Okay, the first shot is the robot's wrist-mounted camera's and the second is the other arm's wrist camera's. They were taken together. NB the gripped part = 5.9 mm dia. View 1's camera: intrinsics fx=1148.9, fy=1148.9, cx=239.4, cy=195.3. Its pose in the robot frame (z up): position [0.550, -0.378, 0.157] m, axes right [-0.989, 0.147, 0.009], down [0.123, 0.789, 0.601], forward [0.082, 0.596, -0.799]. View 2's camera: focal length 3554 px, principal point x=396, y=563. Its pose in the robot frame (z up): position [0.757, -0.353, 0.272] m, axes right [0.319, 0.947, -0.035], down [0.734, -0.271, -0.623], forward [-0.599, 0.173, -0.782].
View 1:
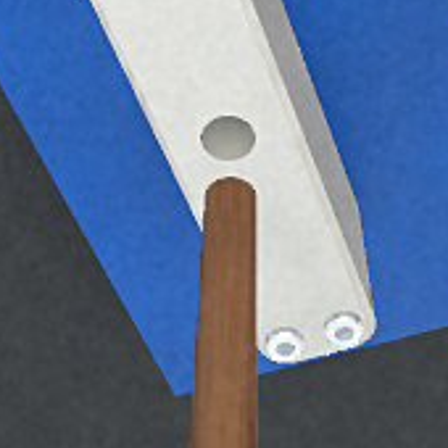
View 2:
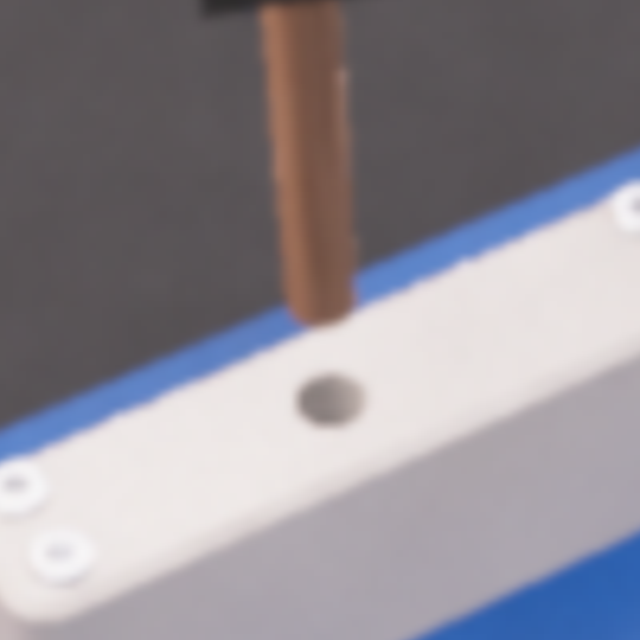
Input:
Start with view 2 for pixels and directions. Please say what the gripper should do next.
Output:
It's lined up and straight, so slide it straight in.
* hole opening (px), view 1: x=228, y=138
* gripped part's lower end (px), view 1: x=230, y=198
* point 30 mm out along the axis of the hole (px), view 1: x=228, y=309
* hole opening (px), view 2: x=330, y=400
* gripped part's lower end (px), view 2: x=322, y=303
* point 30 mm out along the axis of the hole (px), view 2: x=312, y=150
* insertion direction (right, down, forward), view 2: [0.04, 0.62, 0.78]
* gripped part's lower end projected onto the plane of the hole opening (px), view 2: x=329, y=398
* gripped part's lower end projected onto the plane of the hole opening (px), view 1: x=230, y=138
